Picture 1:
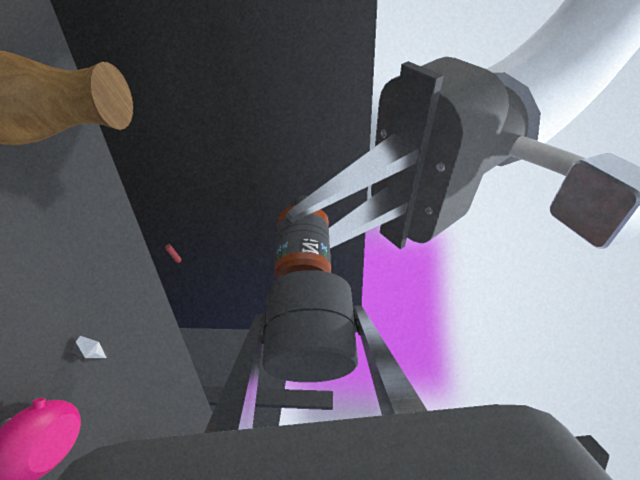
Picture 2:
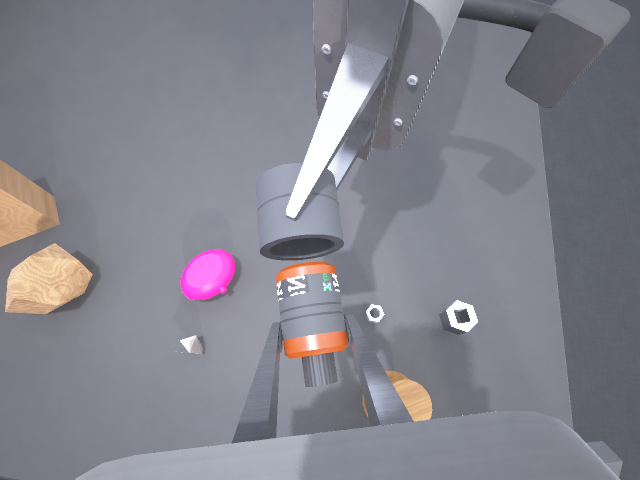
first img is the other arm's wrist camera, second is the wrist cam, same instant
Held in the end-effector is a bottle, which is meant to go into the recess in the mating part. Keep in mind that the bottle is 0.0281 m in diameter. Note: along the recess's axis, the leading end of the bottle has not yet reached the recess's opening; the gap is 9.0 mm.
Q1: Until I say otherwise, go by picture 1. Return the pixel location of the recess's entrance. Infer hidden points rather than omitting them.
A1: (309, 293)
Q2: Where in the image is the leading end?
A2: (302, 277)
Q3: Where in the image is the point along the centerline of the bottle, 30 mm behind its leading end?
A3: (303, 230)
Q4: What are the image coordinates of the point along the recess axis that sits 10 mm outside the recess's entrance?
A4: (309, 276)
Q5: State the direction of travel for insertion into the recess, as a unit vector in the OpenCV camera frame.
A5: [0.03, 0.77, -0.64]
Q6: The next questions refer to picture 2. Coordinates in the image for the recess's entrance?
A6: (302, 248)
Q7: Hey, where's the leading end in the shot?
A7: (305, 269)
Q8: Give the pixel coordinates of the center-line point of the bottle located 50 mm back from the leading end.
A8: (321, 383)
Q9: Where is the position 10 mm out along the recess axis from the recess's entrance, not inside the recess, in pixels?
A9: (304, 269)
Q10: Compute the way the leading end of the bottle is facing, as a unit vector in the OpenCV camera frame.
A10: [-0.15, -0.94, 0.31]
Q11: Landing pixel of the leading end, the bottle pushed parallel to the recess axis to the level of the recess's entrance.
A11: (303, 250)
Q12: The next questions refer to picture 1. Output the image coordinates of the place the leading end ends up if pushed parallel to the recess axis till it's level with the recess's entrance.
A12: (302, 293)
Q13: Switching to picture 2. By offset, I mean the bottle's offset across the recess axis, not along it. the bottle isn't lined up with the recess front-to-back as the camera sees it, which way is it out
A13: back, away from the camera
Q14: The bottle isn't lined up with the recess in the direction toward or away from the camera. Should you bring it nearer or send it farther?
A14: Nearer
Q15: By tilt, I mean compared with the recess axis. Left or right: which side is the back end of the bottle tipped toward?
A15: Right
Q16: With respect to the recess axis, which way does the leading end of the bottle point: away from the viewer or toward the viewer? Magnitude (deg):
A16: 0 degrees
